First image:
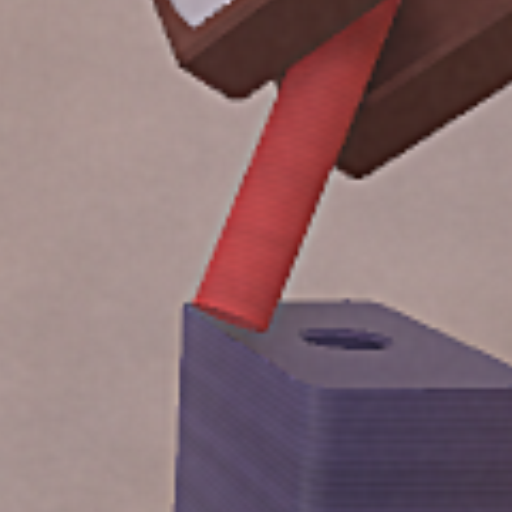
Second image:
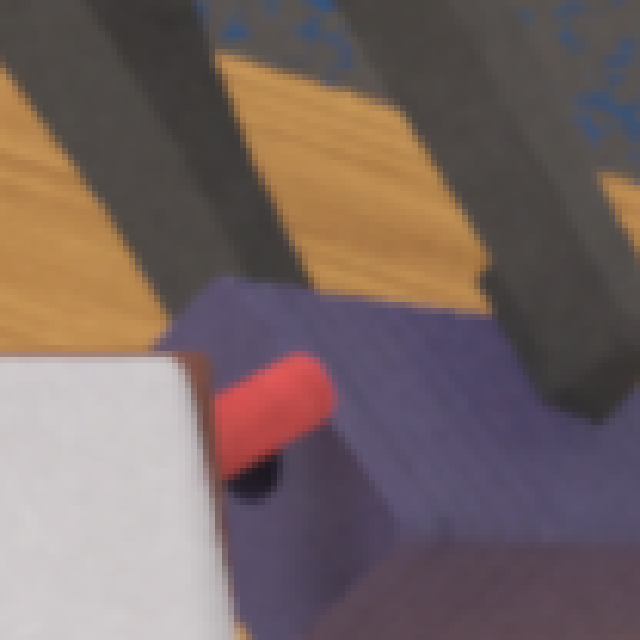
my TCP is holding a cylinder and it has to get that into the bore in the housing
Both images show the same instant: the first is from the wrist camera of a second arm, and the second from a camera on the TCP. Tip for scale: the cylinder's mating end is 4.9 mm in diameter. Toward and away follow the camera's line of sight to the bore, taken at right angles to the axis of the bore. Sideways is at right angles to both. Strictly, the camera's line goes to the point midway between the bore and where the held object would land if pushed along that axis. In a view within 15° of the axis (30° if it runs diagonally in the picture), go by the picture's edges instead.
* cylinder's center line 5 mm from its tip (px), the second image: (257, 416)
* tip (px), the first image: (229, 317)
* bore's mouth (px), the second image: (247, 467)
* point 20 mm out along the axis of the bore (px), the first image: (362, 35)
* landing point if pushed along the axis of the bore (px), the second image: (319, 389)
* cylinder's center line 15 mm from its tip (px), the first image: (313, 110)

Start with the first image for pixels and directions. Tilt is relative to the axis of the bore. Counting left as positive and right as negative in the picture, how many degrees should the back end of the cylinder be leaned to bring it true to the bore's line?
17.2°

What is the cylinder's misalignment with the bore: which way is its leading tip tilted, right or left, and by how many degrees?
Left, 17.2 degrees
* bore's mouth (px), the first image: (345, 338)
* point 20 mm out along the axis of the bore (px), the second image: (68, 457)
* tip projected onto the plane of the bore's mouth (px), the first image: (227, 340)

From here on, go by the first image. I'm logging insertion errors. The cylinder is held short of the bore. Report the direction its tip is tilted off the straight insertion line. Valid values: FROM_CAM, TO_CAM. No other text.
TO_CAM

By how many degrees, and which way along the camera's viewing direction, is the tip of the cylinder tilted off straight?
21.2° toward the camera
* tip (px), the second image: (306, 388)

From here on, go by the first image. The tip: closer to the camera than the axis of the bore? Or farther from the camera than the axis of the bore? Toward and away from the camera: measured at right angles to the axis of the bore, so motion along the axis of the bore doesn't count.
closer

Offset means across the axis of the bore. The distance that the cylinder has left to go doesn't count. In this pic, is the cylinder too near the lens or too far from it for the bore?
Too near

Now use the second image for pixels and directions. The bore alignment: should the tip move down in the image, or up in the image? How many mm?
5.6 mm down

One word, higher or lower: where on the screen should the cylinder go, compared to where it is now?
lower
